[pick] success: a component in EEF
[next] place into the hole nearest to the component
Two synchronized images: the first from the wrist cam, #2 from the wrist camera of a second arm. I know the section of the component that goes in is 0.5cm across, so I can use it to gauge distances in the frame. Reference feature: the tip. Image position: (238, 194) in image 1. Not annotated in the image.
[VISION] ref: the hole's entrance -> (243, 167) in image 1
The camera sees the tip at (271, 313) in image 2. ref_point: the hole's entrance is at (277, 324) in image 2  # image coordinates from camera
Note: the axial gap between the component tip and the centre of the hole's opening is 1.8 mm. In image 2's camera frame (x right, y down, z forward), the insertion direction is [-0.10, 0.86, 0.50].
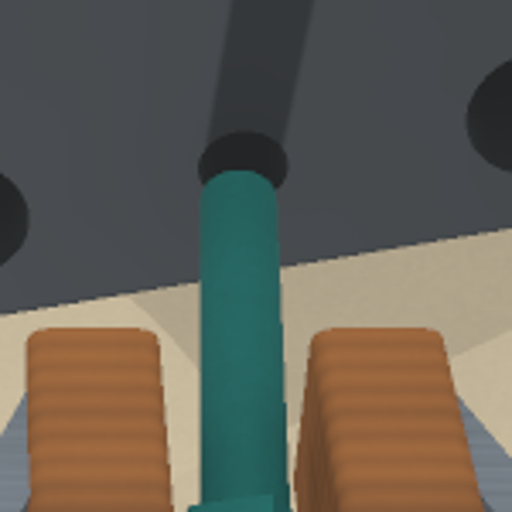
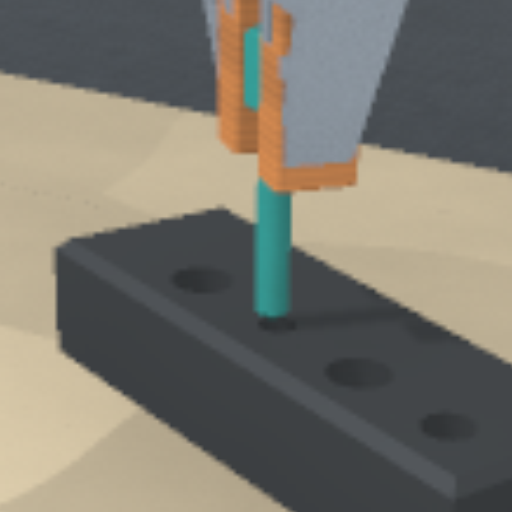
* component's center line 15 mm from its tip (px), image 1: (241, 345)
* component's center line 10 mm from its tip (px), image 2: (273, 250)

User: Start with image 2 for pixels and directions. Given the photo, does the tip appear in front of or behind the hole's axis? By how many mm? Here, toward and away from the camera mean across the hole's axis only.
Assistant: 0.0 mm

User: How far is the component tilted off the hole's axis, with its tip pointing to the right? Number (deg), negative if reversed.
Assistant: 0

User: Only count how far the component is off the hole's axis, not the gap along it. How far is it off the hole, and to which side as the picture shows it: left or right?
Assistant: 0.9 mm to the left

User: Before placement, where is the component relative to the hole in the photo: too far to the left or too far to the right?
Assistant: It's too far to the left.
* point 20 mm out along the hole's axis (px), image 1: (265, 374)

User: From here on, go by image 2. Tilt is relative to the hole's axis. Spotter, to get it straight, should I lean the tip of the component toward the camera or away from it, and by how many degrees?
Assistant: Away from the camera, 3°
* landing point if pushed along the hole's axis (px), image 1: (236, 178)
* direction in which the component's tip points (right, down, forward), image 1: [0.08, -0.61, 0.79]
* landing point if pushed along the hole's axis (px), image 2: (271, 324)

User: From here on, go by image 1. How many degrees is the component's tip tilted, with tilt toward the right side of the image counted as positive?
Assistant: 3°

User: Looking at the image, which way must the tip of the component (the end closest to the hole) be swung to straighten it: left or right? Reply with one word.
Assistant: left

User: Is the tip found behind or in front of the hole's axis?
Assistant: behind
